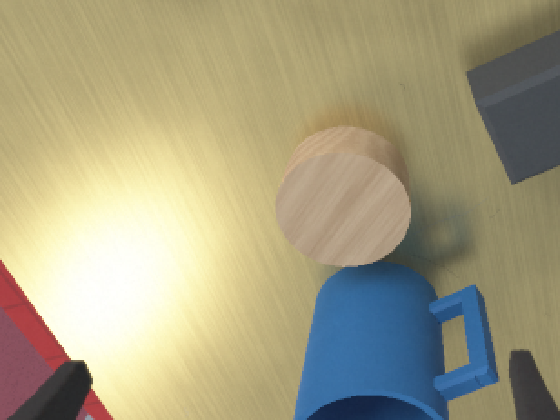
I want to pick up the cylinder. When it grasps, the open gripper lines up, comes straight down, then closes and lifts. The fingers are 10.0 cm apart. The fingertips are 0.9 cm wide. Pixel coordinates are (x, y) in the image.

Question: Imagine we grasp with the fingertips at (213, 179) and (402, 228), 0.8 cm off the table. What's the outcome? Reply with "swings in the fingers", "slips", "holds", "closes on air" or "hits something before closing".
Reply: holds
